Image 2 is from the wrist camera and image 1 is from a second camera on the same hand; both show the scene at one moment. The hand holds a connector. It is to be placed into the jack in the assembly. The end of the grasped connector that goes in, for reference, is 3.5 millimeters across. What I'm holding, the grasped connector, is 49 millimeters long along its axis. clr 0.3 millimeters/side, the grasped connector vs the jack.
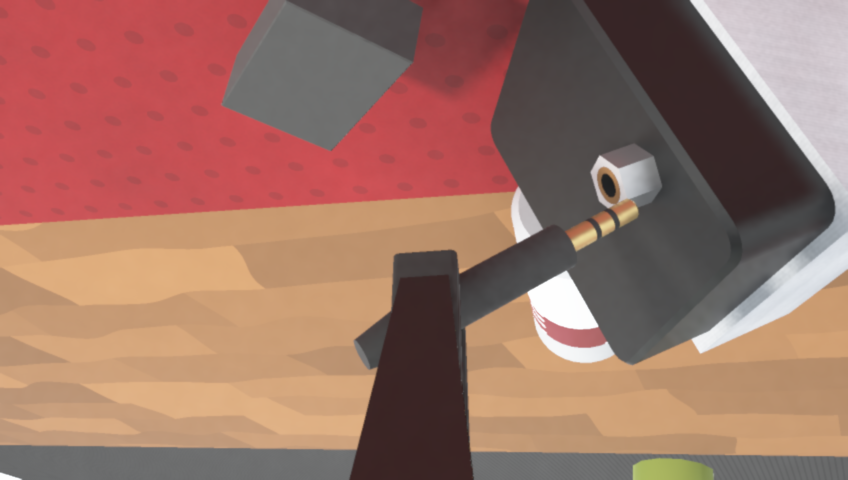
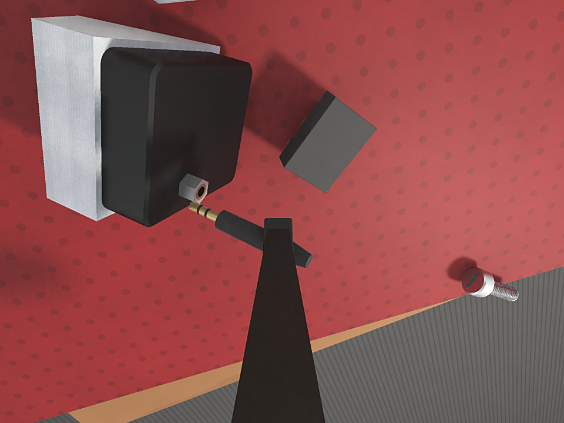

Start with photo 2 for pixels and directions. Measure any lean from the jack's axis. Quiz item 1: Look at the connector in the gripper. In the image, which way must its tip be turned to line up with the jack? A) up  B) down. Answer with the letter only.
B
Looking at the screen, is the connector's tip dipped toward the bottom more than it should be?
No
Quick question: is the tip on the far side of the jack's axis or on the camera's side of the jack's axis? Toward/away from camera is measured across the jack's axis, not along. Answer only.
camera's side
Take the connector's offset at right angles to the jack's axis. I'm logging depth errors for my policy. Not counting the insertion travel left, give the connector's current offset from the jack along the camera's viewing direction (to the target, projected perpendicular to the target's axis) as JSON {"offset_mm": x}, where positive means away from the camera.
{"offset_mm": -4}
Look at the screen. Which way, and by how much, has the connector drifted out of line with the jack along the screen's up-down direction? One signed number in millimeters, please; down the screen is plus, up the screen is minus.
+6 mm
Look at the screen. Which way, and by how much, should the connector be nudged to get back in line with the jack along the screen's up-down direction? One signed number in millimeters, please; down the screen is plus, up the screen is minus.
-6 mm
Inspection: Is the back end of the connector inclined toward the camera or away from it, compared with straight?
The back end is inclined 6.5° toward the camera.
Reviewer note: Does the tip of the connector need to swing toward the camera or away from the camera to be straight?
The tip needs to swing 6.5° toward the camera.
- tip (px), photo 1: (633, 207)
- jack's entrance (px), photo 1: (608, 185)
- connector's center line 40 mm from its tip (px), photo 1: (416, 325)
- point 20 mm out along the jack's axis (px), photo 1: (501, 224)
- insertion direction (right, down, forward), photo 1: [0.90, -0.33, 0.29]
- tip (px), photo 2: (191, 205)
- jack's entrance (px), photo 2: (201, 191)
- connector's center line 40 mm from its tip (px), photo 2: (284, 249)
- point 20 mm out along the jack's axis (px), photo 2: (247, 210)
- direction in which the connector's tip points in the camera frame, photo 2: [-0.85, -0.37, 0.37]
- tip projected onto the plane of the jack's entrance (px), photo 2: (190, 204)
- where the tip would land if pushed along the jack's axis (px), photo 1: (634, 206)
